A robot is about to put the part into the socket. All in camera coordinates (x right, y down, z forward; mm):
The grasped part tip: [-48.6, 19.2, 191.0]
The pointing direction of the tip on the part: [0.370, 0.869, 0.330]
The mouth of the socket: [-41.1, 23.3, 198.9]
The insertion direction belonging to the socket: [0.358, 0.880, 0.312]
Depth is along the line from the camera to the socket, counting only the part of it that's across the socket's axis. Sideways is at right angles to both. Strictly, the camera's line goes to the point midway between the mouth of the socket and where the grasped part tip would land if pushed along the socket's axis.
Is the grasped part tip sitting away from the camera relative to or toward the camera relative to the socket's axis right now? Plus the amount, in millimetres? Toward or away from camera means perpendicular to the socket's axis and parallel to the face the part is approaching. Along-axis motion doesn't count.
toward, 3.8 mm
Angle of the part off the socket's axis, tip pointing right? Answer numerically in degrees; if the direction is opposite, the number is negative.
1
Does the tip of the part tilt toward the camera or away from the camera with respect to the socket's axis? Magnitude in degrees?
away, 1 deg
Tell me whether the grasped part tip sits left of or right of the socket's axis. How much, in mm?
left, 6.7 mm
